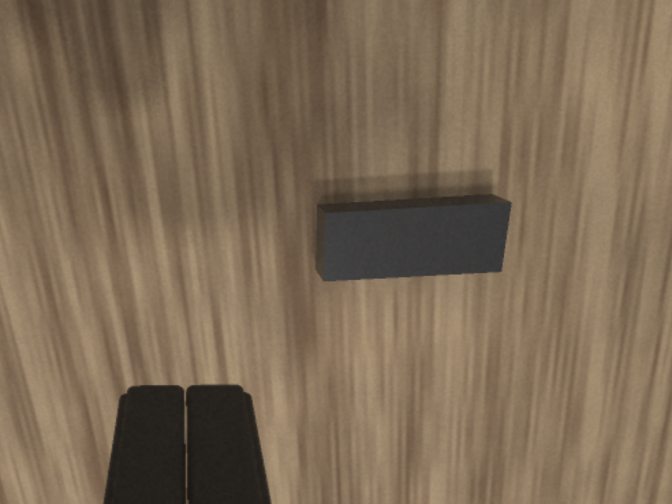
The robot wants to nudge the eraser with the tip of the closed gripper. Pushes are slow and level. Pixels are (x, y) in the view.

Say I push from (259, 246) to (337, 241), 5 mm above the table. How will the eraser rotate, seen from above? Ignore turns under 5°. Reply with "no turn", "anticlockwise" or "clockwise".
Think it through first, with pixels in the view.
In the view, it goes mostly right.
The center of mass is at (408, 237).
The push's line passes through the center of mass.
Pushing right, through the center of mass, slides it with almost no turn.
Answer: no turn
